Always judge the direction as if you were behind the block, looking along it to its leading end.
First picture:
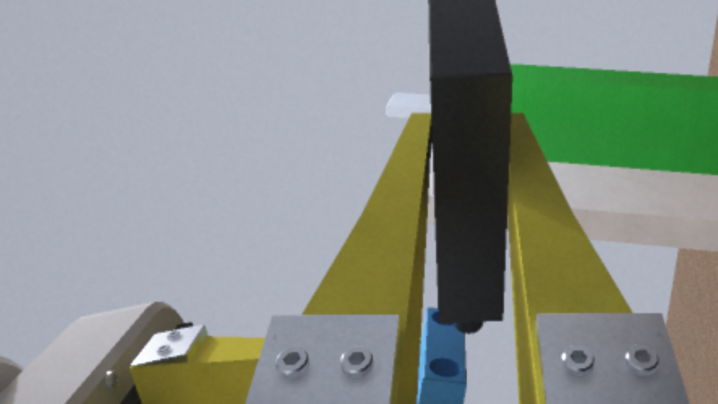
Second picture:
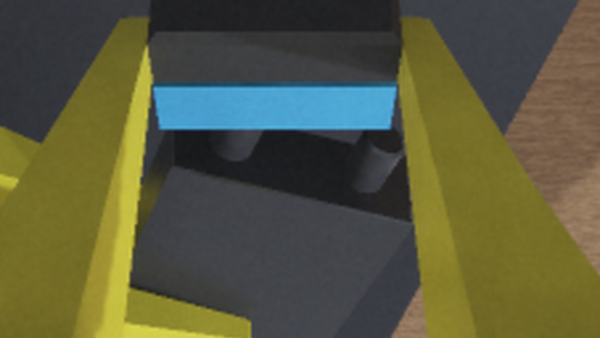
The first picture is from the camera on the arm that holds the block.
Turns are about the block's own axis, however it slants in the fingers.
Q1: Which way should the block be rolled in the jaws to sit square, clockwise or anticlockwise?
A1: clockwise

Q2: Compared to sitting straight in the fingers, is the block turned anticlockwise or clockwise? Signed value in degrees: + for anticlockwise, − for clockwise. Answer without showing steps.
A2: 3
